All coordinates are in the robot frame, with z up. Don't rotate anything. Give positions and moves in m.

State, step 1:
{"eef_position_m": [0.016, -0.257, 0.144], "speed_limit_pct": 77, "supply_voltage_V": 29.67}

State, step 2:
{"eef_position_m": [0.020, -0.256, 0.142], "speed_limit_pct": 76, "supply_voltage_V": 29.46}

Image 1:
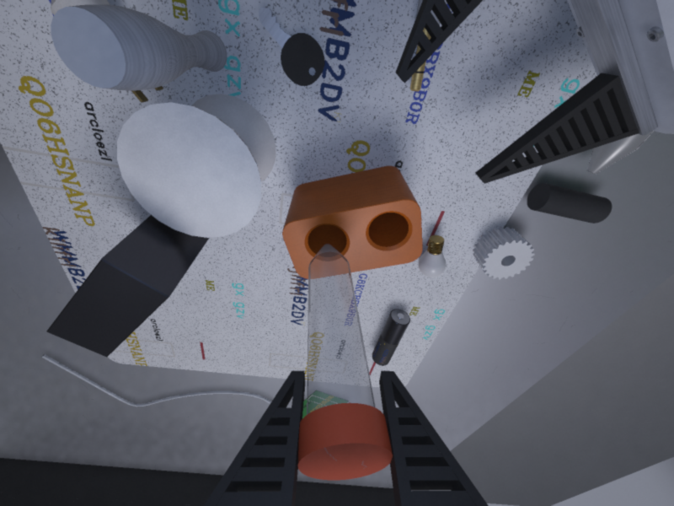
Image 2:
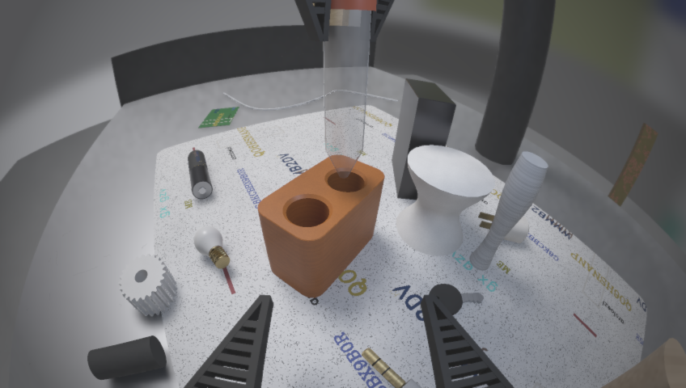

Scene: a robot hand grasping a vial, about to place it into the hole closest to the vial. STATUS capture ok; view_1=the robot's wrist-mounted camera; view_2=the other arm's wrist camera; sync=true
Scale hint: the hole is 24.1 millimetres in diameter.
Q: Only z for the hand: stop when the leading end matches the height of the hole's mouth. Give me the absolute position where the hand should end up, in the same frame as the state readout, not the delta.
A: [0.020, -0.256, 0.141]

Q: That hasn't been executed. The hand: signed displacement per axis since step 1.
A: [0.004, 0.001, -0.002]

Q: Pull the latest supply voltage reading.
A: 29.46 V

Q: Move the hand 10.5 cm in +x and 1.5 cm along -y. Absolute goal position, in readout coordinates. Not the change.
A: [0.125, -0.271, 0.142]
